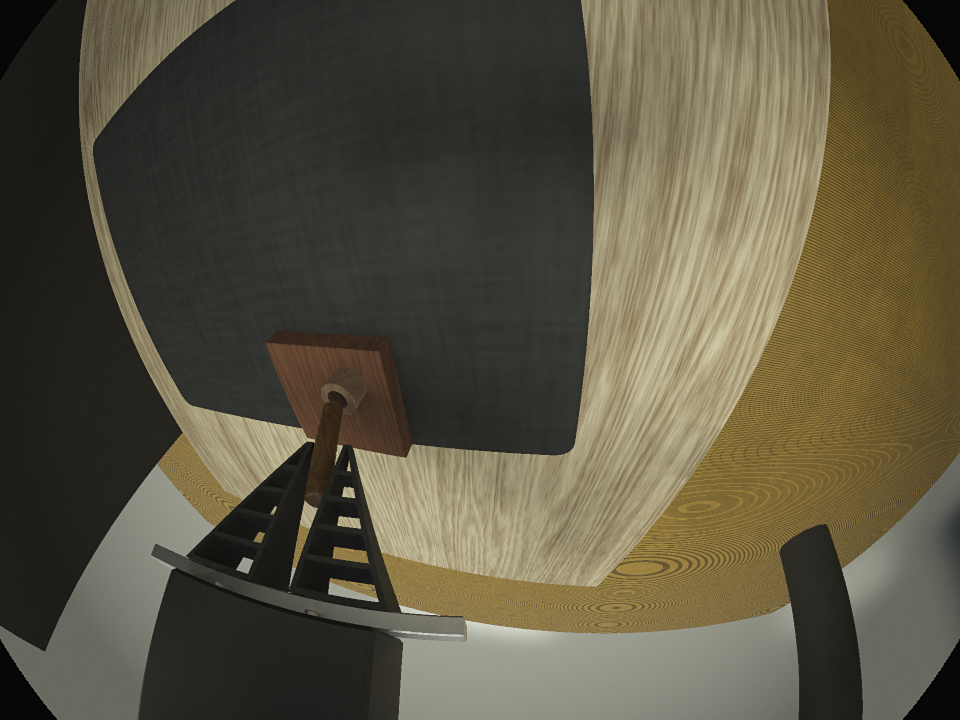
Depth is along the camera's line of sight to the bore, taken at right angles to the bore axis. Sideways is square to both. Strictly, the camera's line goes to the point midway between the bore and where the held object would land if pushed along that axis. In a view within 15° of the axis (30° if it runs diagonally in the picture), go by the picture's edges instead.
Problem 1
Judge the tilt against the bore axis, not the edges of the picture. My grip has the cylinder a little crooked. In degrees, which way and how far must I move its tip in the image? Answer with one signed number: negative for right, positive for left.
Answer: -15°
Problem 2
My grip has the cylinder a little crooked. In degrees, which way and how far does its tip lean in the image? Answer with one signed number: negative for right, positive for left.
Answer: 15°
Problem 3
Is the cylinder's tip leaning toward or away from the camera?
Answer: It's leaning away from the camera.
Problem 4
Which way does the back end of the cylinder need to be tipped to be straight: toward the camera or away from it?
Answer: The back end needs to be tipped away from the camera.
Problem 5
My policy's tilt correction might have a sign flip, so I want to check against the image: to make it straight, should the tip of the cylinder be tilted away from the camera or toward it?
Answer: The tip should be tilted toward the camera.
